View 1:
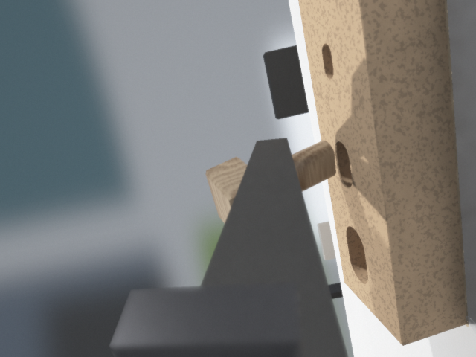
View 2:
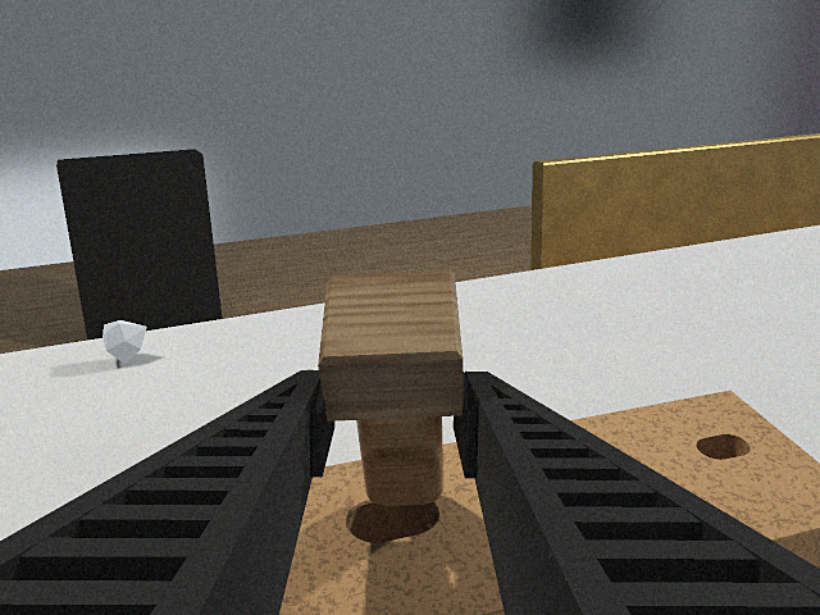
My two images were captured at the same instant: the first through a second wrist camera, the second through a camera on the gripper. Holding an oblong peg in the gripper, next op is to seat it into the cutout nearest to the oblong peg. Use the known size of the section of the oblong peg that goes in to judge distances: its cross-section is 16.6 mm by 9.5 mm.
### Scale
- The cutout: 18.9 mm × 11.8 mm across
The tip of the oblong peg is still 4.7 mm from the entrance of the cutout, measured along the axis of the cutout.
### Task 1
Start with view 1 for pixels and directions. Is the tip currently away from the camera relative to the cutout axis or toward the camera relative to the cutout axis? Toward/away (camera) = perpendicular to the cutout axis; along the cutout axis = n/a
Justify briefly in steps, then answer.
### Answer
View 1: tip at [328, 158], cutout at [343, 165]
View 2: tip at [404, 486], cutout at [392, 516]
Let g be the gap along the axis, d the offset away from view 1's camera, and s the offset downward in view 1
s ≈ -4.3 mm
In view 1 it looks 5.1 mm out along the axis: 0.93 g + 0.38 d + 0.01 s = 5.1
In view 2 it looks 2.4 mm across the axis (right is positive): -0.56 d - 0.83 s = 2.4
Solving: g = 4.7 mm, d = 2.1 mm
Final answer: Away
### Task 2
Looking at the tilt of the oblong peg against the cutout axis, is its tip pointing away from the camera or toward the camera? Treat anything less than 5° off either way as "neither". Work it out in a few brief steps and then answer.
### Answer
If it were straight, the oblong peg would be seen about 69° from end-on
It's seen about 62° from end-on
Its rear end leans 69 - 62 = 7° toward the camera, so its tip points away from the camera
Final answer: Away
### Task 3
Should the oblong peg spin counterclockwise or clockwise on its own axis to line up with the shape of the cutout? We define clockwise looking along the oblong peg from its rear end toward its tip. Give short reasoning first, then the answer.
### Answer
Across its tip, its midline runs from [326, 141] to [329, 174]
Matched to the cutout, that would run from [322, 139] to [333, 176]
So it's rolled about 17° clockwise
Final answer: Counterclockwise
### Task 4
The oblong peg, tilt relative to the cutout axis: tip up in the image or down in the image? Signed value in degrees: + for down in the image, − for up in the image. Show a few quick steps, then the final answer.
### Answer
Tip at [328, 158]
30 mm back along its center line: [265, 188]
If it were straight, that would be at [258, 177]
The difference has a component of 13.1 px down in the image
At about 2.54 px/mm, that's 13.1 / 2.54 = 5.2 mm
Its rear end leans asin(5.2 / 30) = 10° that way, so its tip points up in the image
Final answer: -10
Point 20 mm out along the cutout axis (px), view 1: [296, 177]
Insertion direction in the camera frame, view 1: [0.96, -0.26, 0.13]
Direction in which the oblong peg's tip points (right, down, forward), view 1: [0.87, -0.41, 0.26]
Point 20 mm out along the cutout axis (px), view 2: [393, 439]
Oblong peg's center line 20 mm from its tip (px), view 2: [399, 422]
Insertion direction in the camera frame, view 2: [-0.02, 0.89, 0.46]
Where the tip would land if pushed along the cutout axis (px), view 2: [404, 503]
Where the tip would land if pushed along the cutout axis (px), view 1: [338, 155]
